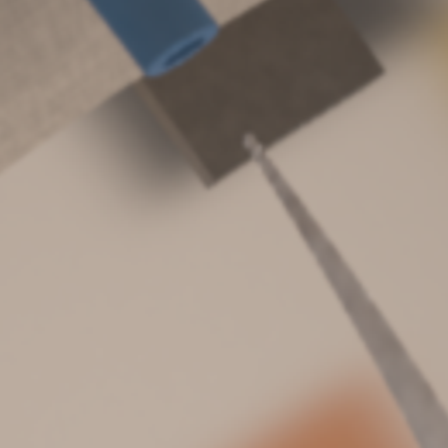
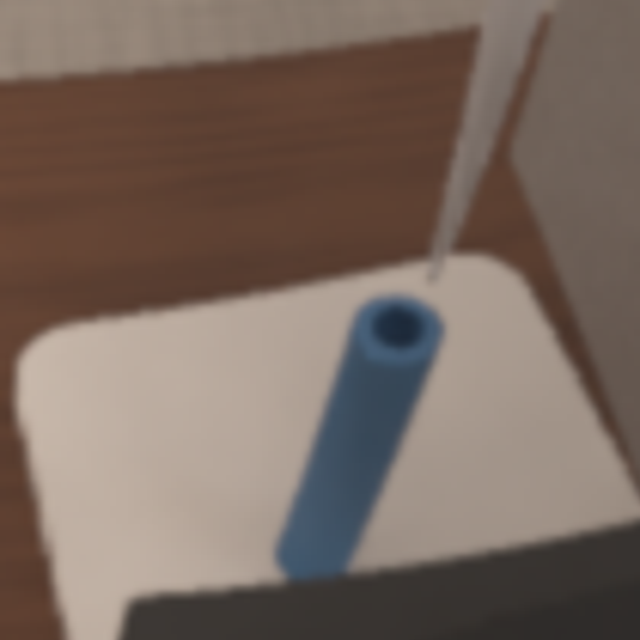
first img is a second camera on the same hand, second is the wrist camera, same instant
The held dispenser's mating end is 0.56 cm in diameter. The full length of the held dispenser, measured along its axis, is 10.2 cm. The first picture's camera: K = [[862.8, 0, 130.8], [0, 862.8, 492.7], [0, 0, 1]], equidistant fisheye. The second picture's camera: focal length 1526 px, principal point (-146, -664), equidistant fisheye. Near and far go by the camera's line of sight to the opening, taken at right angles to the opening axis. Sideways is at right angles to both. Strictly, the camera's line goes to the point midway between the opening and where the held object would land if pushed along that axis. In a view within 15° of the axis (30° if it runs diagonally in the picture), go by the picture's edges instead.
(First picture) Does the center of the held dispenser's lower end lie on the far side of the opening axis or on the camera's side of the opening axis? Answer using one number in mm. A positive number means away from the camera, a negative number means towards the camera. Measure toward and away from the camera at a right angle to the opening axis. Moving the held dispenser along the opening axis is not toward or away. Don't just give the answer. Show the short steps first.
The first picture: tip at (245, 135), opening at (183, 52)
The second picture: tip at (431, 279), opening at (398, 327)
Let g be the gap along the axis, d the offset away from the first picture's camera, and s the offset to the right in the first picture
s ≈ 0.1 mm
In the first picture it looks 11.3 mm out along the axis: 0.98 g + 0.18 d = 11.3
In the second picture it looks 1.7 mm across the axis (right is positive): -0.59 d - 0.81 s = 1.7
Solving: g = 12.1 mm, d = -3.0 mm
Final answer: -3.0
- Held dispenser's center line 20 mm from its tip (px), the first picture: (346, 286)
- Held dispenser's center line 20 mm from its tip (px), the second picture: (474, 147)
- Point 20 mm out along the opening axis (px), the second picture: (437, 208)
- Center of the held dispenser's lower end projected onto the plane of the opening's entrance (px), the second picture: (407, 348)
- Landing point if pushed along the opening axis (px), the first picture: (181, 47)
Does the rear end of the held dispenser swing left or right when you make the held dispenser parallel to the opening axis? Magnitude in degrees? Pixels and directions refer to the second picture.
0°
